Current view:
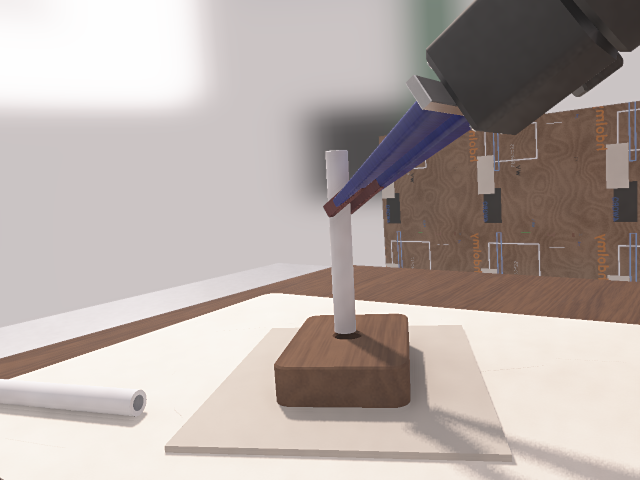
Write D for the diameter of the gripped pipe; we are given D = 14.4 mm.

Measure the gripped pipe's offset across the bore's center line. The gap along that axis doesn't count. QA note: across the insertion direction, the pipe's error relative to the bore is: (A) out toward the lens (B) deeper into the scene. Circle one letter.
B

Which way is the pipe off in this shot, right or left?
It's off to the left.
